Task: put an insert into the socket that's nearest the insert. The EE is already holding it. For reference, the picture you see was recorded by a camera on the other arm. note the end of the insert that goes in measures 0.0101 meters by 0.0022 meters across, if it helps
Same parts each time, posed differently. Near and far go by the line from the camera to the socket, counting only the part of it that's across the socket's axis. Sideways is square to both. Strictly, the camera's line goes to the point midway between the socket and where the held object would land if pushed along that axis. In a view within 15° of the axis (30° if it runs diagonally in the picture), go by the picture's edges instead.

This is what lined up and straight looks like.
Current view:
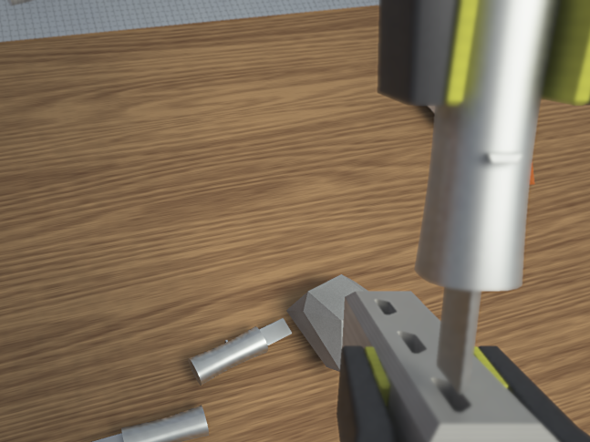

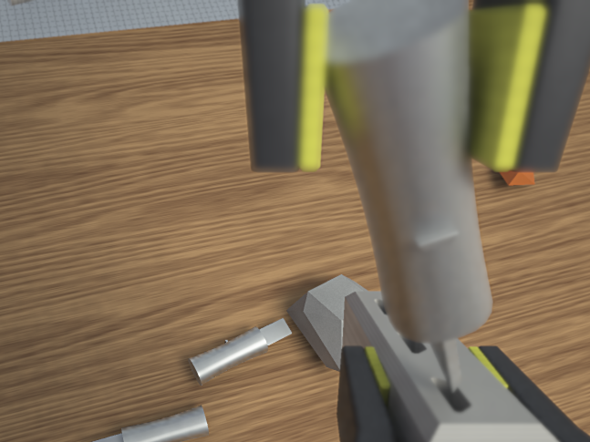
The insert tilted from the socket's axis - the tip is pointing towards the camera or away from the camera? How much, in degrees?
33° away
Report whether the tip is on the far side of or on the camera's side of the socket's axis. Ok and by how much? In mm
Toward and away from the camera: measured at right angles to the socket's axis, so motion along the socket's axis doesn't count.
2.6 mm to the far side
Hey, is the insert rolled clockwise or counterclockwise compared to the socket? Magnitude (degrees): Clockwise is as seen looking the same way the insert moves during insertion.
0°

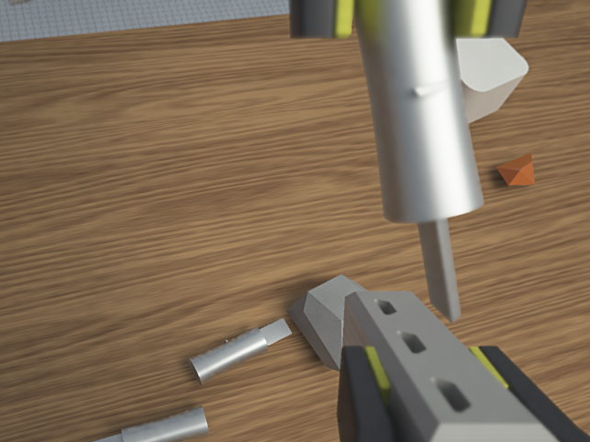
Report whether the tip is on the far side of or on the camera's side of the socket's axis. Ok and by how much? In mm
4.7 mm to the far side
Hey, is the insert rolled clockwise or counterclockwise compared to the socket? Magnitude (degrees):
0°
